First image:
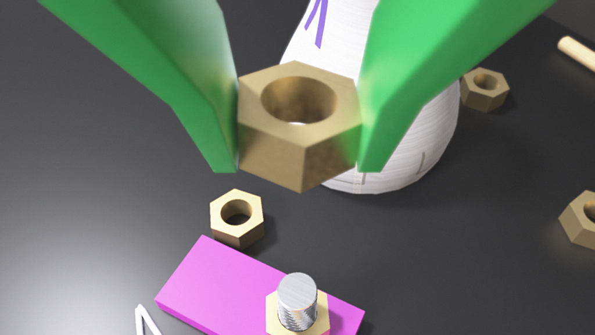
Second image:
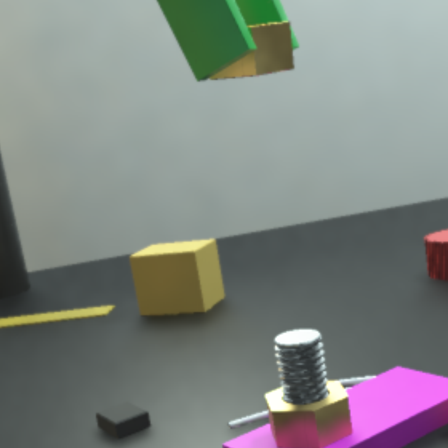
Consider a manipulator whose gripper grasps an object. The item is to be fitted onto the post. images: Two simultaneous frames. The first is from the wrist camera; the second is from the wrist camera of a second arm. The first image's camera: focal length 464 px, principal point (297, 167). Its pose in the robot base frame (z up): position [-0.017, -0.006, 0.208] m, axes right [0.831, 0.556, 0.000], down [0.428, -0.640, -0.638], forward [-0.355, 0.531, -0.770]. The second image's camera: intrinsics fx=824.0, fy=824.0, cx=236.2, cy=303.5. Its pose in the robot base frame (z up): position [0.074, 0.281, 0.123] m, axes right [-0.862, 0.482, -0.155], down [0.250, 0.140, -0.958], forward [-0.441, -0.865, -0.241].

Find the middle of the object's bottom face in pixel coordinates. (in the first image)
(295, 145)
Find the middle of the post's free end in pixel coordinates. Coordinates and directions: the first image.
(297, 290)
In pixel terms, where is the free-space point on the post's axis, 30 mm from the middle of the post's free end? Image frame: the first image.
(297, 250)
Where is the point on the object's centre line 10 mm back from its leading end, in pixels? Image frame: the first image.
(298, 112)
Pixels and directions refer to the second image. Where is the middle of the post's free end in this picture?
(297, 336)
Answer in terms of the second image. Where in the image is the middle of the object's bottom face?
(248, 73)
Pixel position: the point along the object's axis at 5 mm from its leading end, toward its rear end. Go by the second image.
(246, 56)
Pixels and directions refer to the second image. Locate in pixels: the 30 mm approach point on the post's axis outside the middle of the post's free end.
(284, 247)
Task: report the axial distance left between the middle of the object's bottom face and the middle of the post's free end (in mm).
85.1 mm
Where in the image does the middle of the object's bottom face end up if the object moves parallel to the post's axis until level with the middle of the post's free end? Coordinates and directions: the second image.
(287, 336)
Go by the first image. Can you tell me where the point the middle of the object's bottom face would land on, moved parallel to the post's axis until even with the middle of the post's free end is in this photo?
(296, 299)
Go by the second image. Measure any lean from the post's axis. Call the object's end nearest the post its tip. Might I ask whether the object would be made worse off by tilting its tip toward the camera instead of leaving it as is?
No
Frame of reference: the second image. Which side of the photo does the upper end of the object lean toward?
The right.
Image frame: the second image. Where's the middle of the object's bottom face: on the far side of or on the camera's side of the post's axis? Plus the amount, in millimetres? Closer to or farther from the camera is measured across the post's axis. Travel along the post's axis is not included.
far side, 2.0 mm
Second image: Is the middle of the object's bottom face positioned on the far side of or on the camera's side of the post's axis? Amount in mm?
far side, 2.0 mm
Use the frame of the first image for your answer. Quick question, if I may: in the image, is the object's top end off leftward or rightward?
It is off 4° rightward.
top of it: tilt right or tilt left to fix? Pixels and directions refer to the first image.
left
